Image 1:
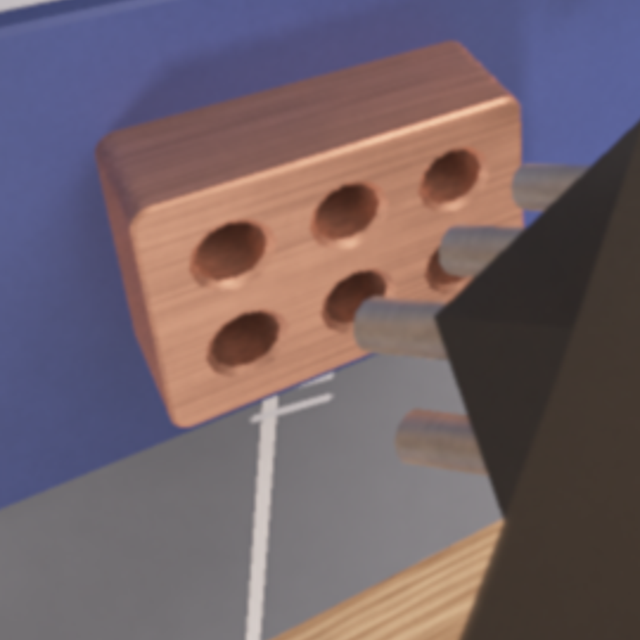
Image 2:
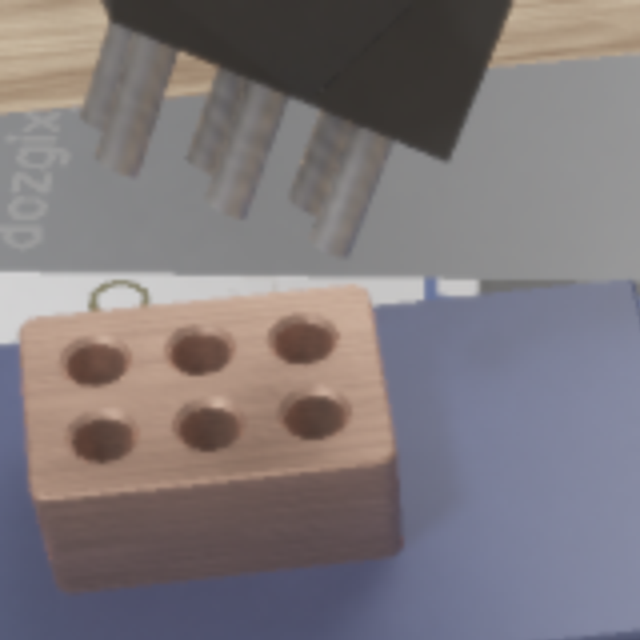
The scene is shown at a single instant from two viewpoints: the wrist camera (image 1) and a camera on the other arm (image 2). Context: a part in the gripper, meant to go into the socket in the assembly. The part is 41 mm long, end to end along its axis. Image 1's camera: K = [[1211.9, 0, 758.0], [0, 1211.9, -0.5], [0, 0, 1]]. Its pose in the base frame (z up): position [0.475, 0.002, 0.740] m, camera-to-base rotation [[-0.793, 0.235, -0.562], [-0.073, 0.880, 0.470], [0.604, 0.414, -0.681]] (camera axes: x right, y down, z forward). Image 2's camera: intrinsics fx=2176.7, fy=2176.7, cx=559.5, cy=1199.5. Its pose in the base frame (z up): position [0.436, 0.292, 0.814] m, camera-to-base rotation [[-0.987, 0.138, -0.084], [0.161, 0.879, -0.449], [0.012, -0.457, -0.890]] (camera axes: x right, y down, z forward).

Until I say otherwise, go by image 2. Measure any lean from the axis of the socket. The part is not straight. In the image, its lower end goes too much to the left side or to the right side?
left
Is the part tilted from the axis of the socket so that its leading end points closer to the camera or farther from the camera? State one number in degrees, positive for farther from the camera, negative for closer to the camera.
-20
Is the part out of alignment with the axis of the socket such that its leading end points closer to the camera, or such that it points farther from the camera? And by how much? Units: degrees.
Closer, 20°
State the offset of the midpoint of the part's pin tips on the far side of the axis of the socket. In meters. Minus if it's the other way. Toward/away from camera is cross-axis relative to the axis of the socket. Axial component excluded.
0.007
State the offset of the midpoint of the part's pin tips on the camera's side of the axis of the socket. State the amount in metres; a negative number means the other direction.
-0.007
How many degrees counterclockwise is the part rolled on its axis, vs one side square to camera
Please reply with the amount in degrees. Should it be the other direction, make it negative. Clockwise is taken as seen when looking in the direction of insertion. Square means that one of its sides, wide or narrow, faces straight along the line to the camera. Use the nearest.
16
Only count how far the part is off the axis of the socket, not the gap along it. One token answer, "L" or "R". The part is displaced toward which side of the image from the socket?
R
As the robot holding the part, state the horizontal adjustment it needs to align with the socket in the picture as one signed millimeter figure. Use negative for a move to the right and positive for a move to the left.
+5 mm
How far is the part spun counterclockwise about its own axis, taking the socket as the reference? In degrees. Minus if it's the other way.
3
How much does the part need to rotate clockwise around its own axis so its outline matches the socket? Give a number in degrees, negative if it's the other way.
3
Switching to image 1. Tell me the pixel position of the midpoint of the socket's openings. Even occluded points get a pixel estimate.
(354, 259)
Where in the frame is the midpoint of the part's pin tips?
(473, 302)
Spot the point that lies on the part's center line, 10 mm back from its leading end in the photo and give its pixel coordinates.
(557, 309)
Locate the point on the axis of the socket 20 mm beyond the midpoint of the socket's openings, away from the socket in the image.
(431, 373)
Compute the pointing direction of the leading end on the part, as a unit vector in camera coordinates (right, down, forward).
[-0.90, 0.05, 0.44]
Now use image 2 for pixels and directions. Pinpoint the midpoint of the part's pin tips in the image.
(215, 186)
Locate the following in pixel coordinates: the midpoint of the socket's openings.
(204, 386)
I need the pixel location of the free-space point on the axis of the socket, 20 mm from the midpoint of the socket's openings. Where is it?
(179, 238)
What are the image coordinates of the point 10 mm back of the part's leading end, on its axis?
(248, 94)
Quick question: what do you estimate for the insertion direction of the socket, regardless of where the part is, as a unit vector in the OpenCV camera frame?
[-0.01, 0.46, 0.89]
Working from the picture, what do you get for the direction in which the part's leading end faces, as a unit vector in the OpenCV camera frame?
[-0.43, 0.72, 0.55]
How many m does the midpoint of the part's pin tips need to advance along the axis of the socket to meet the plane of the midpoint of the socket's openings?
0.020 m
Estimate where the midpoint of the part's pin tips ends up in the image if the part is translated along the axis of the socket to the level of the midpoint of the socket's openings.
(238, 339)
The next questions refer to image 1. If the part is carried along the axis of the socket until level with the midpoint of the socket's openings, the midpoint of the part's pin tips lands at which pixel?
(390, 193)
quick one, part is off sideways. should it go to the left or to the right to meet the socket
to the left
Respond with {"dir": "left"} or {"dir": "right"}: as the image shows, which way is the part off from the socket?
{"dir": "right"}
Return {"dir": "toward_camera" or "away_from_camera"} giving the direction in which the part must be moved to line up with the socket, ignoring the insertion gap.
{"dir": "away_from_camera"}
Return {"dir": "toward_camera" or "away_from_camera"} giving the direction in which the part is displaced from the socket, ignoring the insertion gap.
{"dir": "toward_camera"}
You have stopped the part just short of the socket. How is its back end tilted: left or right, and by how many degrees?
Right, 34°
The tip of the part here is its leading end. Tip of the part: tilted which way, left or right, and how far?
34° to the left
